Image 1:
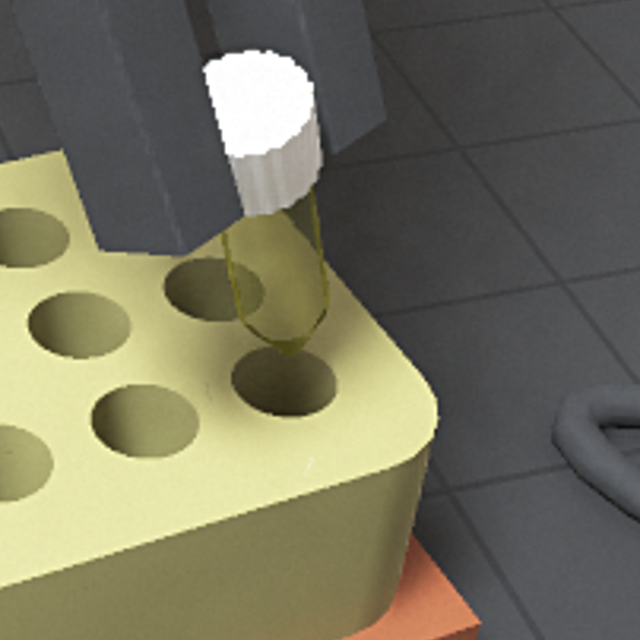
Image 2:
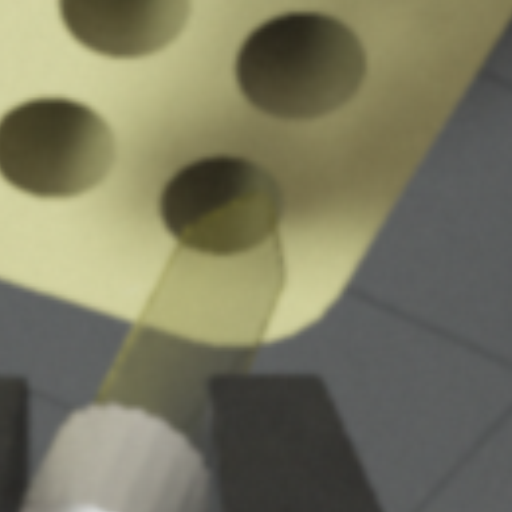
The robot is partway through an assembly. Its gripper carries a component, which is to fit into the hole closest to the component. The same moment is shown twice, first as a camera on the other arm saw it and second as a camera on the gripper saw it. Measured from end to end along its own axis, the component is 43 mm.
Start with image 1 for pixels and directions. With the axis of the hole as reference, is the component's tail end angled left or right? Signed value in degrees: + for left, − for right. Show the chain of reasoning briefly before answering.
Tip at (291, 346)
30 mm back along its center line: (261, 185)
If it were straight, that would be at (325, 125)
The difference has a component of 53.9 px left
At about 9.98 px/mm, that's 53.9 / 9.98 = 5.4 mm
Its tail end leans asin(5.4 / 30) = 10° that way, so its tip points right
Final answer: 10

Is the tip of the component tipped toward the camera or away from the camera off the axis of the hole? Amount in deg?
18° away

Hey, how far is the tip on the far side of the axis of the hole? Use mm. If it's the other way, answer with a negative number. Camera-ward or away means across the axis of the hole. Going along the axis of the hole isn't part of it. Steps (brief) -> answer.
Image 1: tip at (291, 346), hole at (284, 381)
Image 2: tip at (260, 201), hole at (221, 206)
Let g be the gap along the axis, d the offset away from image 1's camera, and s the offset to the right in image 1
s ≈ 0.1 mm
In image 1 it looks 4.0 mm out along the axis: 0.75 g + 0.66 d = 4.0
In image 2 it looks -0.2 mm out along the axis: 0.63 g - 0.36 d + 0.69 s = -0.2
Solving: g = 1.8 mm, d = 4.0 mm
Final answer: 4.0

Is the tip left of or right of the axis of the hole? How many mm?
0.1 mm right

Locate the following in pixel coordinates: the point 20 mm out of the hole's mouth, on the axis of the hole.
(306, 240)

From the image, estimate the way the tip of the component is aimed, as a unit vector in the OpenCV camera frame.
[0.18, 0.48, 0.86]

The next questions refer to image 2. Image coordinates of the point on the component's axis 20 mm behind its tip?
(191, 348)

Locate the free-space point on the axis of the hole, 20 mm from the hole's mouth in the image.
(233, 360)

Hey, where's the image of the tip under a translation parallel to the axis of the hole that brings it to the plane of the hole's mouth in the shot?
(259, 189)

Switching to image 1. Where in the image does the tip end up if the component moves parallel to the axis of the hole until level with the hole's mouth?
(289, 358)
